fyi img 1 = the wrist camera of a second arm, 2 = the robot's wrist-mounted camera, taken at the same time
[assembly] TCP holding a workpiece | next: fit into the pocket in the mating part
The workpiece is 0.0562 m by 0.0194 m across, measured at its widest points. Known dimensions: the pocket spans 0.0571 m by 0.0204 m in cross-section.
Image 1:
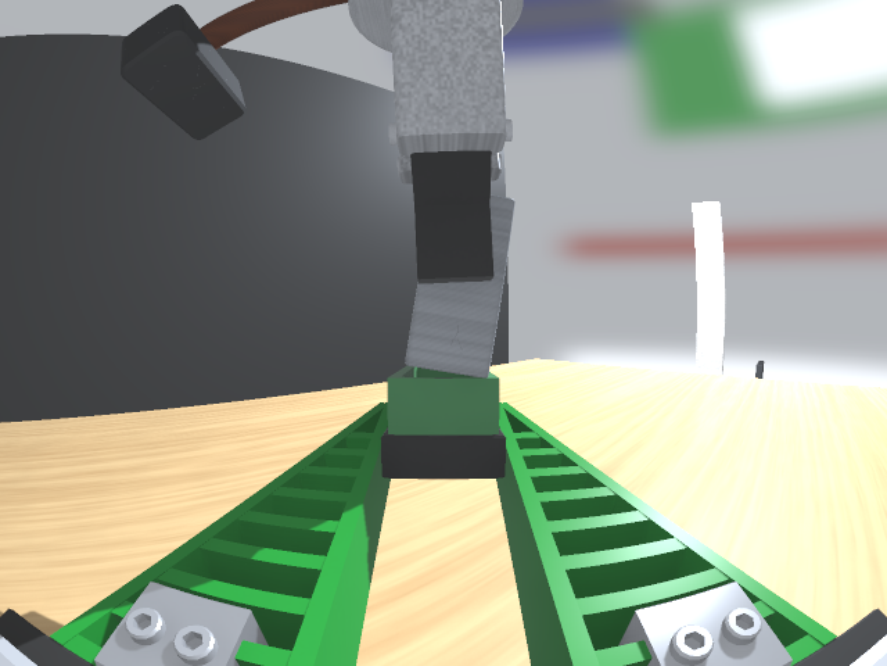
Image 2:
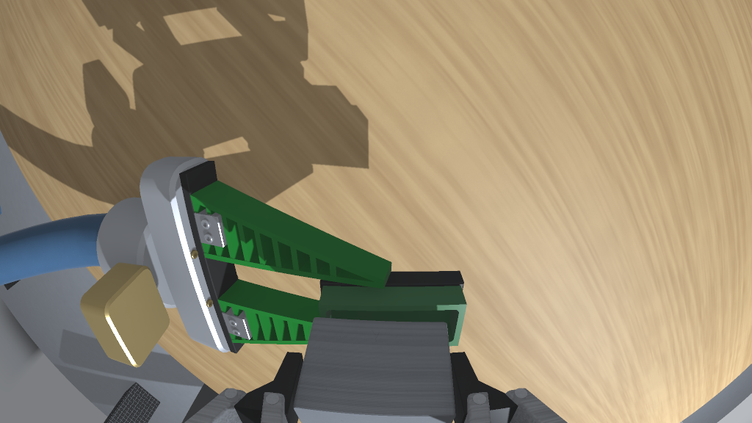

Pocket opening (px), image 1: (443,369)
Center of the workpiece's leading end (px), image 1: (446,360)
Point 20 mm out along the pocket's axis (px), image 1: (443,304)
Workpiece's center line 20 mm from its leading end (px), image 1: (457,293)
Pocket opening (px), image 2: (392,328)
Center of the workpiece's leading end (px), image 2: (379,333)
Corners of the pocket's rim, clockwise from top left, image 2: (325,309), (459,309), (453,342), (329,342)
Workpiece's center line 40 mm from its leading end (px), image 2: (374,419)
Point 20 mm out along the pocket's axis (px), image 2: (393,362)
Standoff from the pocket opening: 2.9 mm
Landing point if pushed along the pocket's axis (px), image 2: (379,329)
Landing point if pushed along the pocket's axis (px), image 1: (446,370)

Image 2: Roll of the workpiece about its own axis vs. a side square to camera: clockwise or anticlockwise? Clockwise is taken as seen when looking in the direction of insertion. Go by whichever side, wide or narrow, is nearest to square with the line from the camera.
Anticlockwise

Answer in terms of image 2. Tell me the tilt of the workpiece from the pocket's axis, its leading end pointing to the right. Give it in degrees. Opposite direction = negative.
+3

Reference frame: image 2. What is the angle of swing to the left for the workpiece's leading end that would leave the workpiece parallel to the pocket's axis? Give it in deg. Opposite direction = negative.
+3

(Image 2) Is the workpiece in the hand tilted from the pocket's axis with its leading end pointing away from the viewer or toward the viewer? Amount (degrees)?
Toward, 9 degrees

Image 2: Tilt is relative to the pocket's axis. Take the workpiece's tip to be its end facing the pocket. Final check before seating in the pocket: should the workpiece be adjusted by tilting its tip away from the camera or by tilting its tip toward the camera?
It should be adjusted by tilting its tip 9° away from the camera.

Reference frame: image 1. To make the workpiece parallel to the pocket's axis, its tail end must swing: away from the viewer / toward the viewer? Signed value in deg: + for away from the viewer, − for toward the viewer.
+3

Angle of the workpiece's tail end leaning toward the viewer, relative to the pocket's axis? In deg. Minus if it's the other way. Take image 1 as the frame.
+3
